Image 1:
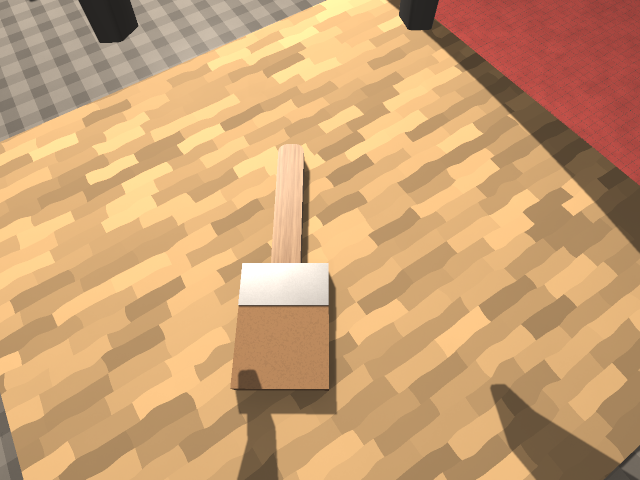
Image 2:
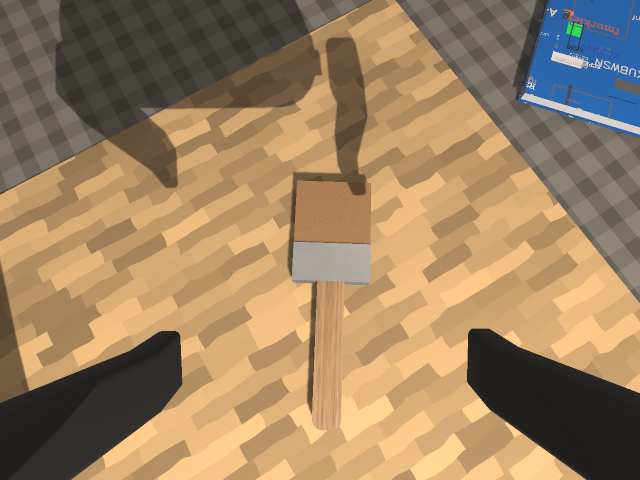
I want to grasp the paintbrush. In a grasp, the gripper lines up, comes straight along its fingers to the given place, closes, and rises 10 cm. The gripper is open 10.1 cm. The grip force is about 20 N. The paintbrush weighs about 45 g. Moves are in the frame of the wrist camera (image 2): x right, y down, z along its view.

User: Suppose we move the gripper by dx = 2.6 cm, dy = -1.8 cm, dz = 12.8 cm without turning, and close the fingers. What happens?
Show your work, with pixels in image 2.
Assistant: Open fingertips: [284, 276] and [436, 275]
Their height above the table: 1.3 cm
Way in: clear.
The fingers overlap it by 0.3 cm from their tips.
Width at the pads: 5.2 cm
Once gripped, the pads press on it about 10° from head-on.
Weight: about 45 g
Center of mass: [331, 273]
The pads can hold that.
Answer: It's held firmly, and lifts cleanly.

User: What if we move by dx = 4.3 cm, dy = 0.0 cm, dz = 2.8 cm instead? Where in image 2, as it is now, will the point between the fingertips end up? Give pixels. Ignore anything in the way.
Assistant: [426, 339]

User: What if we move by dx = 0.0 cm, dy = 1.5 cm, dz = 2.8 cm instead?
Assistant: [323, 375]
